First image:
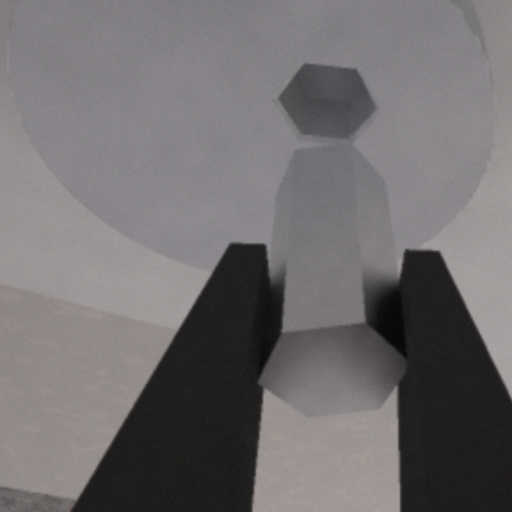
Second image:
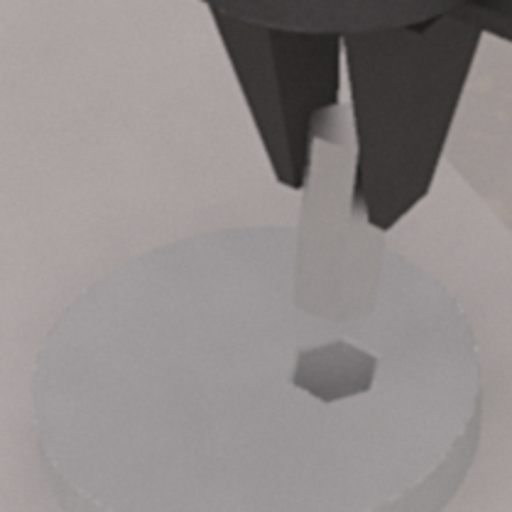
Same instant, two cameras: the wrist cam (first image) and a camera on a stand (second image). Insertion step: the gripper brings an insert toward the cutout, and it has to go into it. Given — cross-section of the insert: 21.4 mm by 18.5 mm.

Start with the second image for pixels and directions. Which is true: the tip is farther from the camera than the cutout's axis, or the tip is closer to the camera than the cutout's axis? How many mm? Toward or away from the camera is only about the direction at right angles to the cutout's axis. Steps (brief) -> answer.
The second image: tip at (333, 296), cutout at (334, 368)
The first image: tip at (330, 188), cutout at (327, 106)
Let g be the gap along the axis, d the offset away from the second image's camera, and s the offset to the right in the second image
s ≈ 1.1 mm
In the second image it looks 16.7 mm out along the axis: 0.72 g + 0.7 d = 16.7
In the first image it looks 15.2 mm out along the axis: 0.61 g - 0.58 d - 0.54 s = 15.2
Solving: g = 24.6 mm, d = -1.4 mm
Final answer: Closer, 1.4 mm

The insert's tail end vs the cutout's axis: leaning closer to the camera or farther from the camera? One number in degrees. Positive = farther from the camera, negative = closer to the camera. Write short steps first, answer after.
Tip at (333, 296)
30 mm back along its center line: (346, 187)
If it were straight, that would be at (325, 197)
The difference has a component of 10.4 px farther from the camera
At about 2.91 px/mm, that's 10.4 / 2.91 = 3.6 mm
Its tail end leans asin(3.6 / 30) = 7° that way, so its tip points closer to the camera
Final answer: 7

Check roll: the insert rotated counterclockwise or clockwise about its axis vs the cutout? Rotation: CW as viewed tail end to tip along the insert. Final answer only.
Counterclockwise

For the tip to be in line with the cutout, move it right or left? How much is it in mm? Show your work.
Tip at (333, 296), cutout at (334, 368)
Gap along the axis ≈ 24.6 mm
Pushed straight in, it lands at (339, 372)
Its miss has a component of 4.7 px right
Scale that way ≈ 4.2 px/mm
Offset = 4.7 / 4.2 = 1.1 mm
Final answer: Left, 1.1 mm
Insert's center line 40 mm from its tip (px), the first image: (333, 340)
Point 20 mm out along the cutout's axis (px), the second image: (329, 306)
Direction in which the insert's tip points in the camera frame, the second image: [-0.13, 0.76, 0.64]
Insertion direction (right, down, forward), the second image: [0.03, 0.67, 0.74]
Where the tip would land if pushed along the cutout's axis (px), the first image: (335, 108)
